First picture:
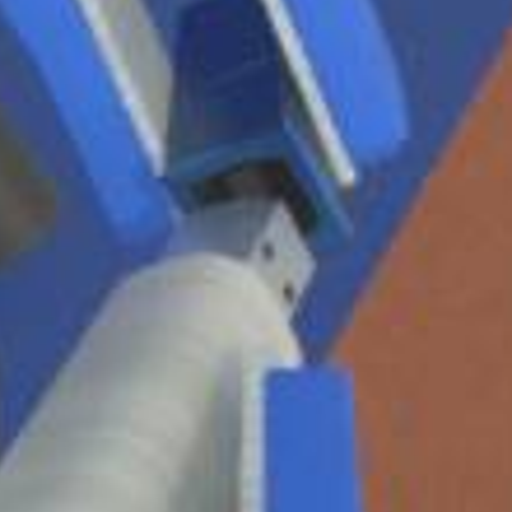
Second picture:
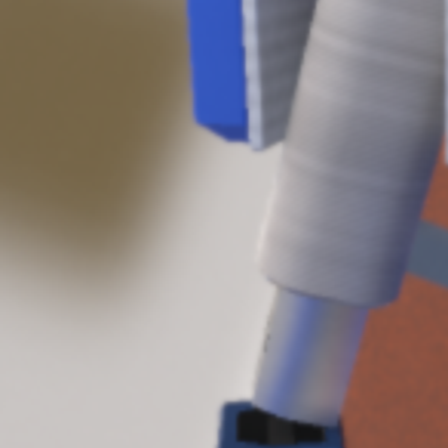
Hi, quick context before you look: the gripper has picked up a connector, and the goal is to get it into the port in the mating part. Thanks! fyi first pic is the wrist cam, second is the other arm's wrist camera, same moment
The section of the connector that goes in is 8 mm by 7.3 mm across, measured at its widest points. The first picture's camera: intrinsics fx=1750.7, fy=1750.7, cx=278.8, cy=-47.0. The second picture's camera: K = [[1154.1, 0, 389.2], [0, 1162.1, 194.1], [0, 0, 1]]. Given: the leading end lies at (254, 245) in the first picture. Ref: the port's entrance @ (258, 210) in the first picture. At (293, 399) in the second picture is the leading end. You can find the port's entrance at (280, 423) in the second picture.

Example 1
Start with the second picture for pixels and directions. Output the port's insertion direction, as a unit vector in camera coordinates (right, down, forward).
[0.02, 0.97, 0.24]

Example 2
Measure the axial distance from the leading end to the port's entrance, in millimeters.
1.3 mm

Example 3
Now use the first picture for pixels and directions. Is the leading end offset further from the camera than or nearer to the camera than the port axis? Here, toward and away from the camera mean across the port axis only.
further

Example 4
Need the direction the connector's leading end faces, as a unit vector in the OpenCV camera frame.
[0.26, -0.35, 0.90]

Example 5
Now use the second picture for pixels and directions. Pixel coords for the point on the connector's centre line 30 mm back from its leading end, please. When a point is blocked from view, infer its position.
(380, 69)

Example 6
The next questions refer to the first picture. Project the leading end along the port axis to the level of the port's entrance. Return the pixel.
(254, 236)

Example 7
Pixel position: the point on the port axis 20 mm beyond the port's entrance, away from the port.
(260, 355)

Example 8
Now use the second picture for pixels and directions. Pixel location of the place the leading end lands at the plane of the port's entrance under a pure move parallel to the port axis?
(294, 414)

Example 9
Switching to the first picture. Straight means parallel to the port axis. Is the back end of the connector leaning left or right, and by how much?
Left, 16°

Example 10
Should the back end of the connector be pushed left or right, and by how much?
Right, 16°

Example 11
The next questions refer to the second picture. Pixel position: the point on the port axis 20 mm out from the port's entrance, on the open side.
(270, 196)

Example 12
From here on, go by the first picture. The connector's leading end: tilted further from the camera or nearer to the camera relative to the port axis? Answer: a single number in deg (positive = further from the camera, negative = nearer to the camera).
-3

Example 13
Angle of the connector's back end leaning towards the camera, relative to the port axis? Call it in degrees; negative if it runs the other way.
-3

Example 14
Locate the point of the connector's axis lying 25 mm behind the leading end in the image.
(142, 453)
